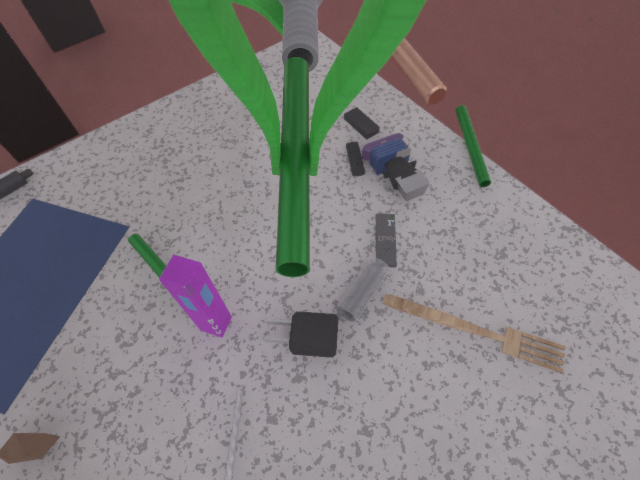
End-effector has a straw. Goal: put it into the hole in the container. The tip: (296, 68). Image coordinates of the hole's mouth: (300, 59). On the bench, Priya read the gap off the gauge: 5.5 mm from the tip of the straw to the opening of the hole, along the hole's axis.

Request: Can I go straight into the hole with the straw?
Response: Not yet. Tilt the straw's tail end 5° away from the camera, pivoting on its tip. Move the straw 1 mm right. Then push it straight in.

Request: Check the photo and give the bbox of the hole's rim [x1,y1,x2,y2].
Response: [287, 48, 313, 69]

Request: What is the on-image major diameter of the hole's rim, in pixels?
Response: 26

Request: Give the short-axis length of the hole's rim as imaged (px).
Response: 22

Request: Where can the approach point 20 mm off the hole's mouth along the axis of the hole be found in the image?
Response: (300, 95)

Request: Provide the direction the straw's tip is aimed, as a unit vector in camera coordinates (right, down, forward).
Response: [-0.01, -0.86, 0.51]

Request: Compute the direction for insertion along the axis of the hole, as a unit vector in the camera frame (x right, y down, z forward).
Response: [-0.01, -0.90, 0.43]

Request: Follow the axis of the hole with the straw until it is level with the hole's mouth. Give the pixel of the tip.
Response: (296, 58)
